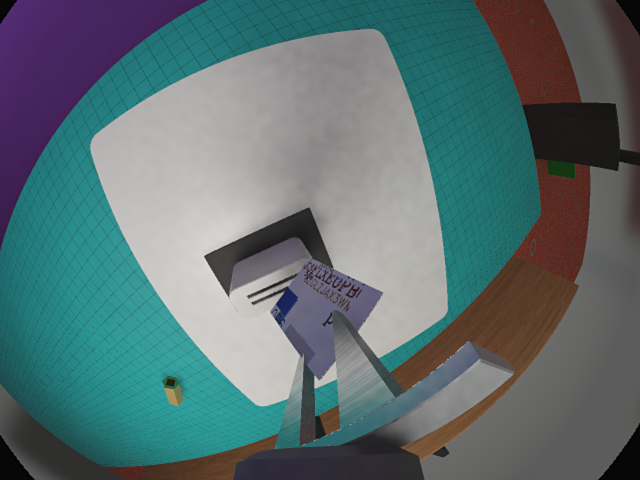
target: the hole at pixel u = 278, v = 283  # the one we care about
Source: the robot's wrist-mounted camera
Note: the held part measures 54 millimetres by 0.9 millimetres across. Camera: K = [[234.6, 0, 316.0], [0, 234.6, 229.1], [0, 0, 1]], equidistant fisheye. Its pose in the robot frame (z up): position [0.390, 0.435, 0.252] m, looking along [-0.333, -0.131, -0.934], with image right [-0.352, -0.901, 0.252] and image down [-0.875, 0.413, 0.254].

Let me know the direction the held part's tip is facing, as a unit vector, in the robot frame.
[-0.05, 0.24, -0.97]

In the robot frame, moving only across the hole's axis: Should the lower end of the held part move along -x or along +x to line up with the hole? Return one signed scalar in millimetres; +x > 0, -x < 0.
1.8

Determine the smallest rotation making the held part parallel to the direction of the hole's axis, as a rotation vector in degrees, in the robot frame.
[-14, -3, 0]

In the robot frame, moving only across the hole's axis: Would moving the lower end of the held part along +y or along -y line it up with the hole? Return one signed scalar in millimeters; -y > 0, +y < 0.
-8.5

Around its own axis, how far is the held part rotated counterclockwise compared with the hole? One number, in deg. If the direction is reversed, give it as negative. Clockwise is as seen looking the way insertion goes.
25

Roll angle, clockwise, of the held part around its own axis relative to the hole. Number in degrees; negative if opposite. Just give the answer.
-25

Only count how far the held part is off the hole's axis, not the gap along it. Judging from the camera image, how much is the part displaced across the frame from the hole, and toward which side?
8.7 mm toward the right

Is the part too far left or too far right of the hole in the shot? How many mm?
Right, 8.7 mm

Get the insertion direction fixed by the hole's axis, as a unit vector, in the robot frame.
[0.00, 0.00, -1.00]

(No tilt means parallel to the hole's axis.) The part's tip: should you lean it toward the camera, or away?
toward

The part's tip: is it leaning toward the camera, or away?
away

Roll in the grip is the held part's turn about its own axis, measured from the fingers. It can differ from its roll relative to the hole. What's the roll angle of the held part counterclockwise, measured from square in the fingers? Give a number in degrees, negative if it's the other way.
-14

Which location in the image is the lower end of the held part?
[290, 285]

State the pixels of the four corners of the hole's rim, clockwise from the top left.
[247, 296], [309, 268], [310, 270], [248, 298]

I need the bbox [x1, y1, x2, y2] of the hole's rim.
[247, 268, 310, 298]

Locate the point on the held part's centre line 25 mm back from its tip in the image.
[302, 296]

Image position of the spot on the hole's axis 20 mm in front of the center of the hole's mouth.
[281, 296]

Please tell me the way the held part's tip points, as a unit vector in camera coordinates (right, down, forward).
[-0.44, -0.10, 0.89]

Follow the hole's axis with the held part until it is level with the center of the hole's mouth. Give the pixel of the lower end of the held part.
[288, 281]

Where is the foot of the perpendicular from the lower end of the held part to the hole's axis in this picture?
[279, 287]
